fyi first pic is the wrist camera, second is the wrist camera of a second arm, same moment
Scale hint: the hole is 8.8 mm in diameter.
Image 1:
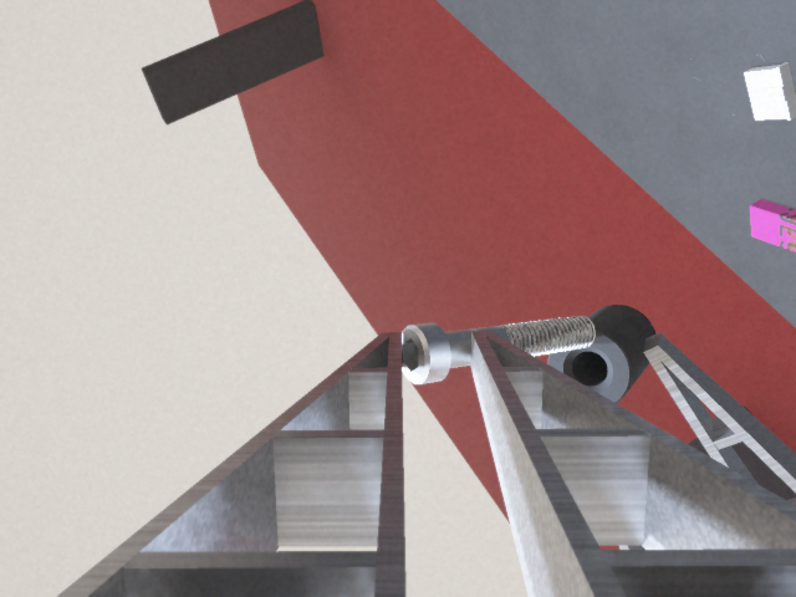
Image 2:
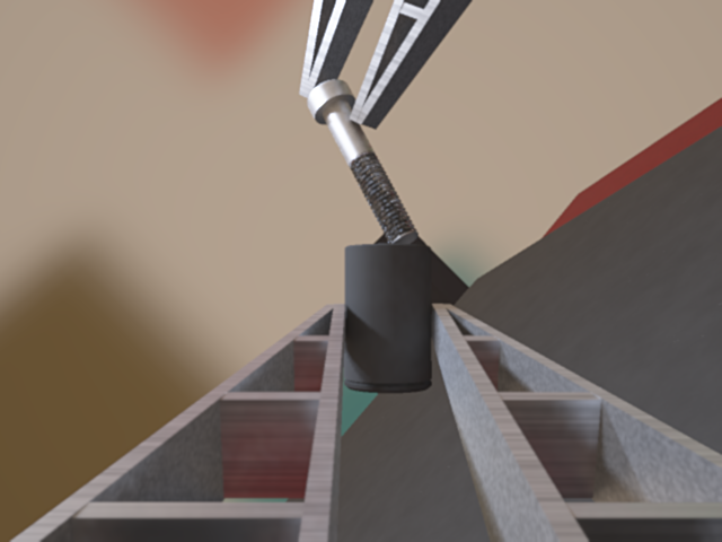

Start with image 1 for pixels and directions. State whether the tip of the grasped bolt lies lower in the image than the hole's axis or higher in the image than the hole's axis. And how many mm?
Higher, 10 mm

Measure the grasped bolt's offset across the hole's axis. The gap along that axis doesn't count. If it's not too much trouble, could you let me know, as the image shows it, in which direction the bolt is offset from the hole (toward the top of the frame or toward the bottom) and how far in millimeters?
Toward the top of the frame, 10 mm

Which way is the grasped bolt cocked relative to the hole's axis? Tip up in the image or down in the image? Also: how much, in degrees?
Down, 1°
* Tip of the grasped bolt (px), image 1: (584, 331)
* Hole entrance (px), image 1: (587, 370)
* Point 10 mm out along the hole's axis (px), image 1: (576, 381)
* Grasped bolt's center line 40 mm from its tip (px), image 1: (444, 350)
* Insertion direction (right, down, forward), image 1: [0.50, -0.17, 0.85]
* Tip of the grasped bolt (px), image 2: (405, 241)
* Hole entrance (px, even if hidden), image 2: (387, 246)
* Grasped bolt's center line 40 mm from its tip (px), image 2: (339, 117)
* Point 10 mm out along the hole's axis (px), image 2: (387, 204)
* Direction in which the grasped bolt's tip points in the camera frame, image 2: [0.42, 0.85, -0.33]
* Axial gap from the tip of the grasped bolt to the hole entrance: 2 mm
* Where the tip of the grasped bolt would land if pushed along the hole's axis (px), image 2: (405, 249)
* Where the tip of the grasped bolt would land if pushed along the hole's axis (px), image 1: (587, 329)

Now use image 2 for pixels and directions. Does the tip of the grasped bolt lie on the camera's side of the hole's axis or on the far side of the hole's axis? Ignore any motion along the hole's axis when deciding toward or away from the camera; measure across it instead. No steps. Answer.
Far side

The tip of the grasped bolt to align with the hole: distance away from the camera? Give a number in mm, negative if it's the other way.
-9
